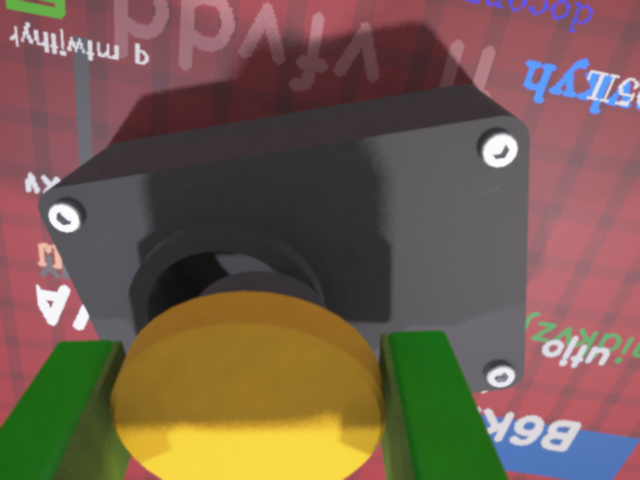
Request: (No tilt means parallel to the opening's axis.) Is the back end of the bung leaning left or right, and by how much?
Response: Right, 4°

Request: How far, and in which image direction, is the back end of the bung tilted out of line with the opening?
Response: 4° to the right

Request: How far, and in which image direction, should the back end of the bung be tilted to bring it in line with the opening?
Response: 4° to the left

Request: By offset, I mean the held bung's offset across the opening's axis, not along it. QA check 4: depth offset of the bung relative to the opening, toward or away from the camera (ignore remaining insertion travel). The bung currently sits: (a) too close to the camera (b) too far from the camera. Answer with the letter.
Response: a

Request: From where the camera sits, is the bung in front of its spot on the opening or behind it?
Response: in front

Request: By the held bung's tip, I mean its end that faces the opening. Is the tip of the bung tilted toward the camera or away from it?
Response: toward

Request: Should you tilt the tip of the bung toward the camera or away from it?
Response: away

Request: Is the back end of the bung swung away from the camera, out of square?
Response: Yes

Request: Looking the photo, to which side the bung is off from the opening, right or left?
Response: Right
